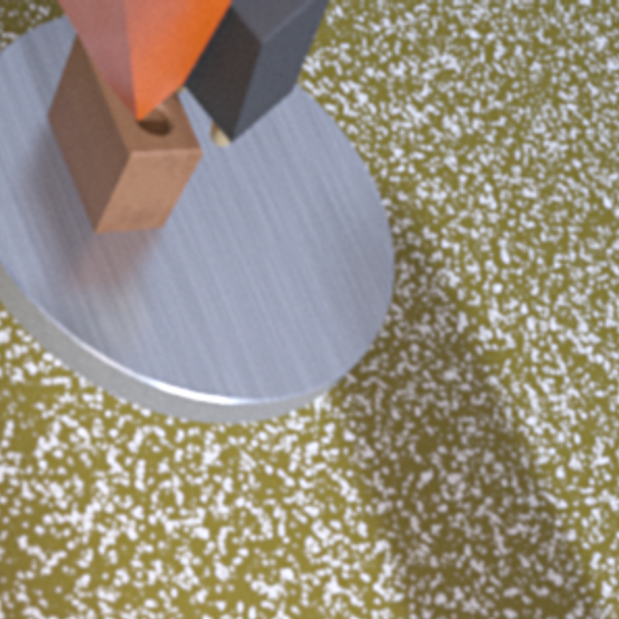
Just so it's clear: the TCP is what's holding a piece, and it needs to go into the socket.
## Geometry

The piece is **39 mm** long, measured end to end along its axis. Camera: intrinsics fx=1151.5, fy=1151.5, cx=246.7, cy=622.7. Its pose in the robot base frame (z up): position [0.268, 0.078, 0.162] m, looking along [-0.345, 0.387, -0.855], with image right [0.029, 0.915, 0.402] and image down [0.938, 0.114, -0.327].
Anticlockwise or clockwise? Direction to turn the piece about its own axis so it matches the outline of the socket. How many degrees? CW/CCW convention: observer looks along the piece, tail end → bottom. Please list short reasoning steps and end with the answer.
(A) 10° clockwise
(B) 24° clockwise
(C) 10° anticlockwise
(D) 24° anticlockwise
Across its bottom, its midline runs from [169, 69] to [229, 142]
Matched to the socket, that would run from [186, 61] to [213, 151]
So it's rolled about 24° anticlockwise
Answer: B
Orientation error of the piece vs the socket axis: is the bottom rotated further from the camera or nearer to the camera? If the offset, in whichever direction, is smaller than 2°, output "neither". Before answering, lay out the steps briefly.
If it were straight, the piece would be seen about 49° from end-on
It's seen about 22° from end-on
Its tail end leans 49 - 22 = 27° nearer to the camera, so its bottom points further from the camera
Answer: Further
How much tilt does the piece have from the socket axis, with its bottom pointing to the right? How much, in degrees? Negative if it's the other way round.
+7
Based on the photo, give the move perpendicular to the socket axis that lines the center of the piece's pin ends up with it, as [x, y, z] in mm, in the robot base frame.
[-2.3, -6.5, 0.0]
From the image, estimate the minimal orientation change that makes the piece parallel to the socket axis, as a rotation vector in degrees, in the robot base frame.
[-16, -24, 0]
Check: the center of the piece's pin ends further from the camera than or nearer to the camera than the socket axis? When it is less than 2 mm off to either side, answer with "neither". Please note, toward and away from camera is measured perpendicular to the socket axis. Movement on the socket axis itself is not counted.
neither
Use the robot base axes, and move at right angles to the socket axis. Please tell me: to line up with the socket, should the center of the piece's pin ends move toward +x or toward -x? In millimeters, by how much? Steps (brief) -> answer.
Move to the right ≈ -6.9 mm, along [0.33, 0.94, 0.00]
Move further from the camera ≈ 0.0 mm, along [-0.94, 0.33, 0.00]
x: -6.9 × 0.33 + 0.0 × -0.94 = -2.3 mm
Answer: -x, 2.3 mm
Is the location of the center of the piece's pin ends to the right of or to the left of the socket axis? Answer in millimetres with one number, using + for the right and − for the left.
+6.9
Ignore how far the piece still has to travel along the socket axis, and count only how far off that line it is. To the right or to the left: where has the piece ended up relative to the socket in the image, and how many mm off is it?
To the right, 6.9 mm
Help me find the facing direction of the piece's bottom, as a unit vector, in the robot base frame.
[-0.40, 0.26, -0.88]
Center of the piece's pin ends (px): [199, 106]
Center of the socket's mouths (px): [142, 90]
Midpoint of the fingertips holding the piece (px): [210, 34]
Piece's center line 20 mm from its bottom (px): [216, 31]
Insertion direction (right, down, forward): [-0.40, 0.33, 0.86]
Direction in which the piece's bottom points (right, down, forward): [-0.13, -0.05, 0.99]
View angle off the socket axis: 48°
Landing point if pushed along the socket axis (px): [192, 120]
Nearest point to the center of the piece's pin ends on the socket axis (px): [148, 75]
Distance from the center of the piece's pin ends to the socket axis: 6.9 mm
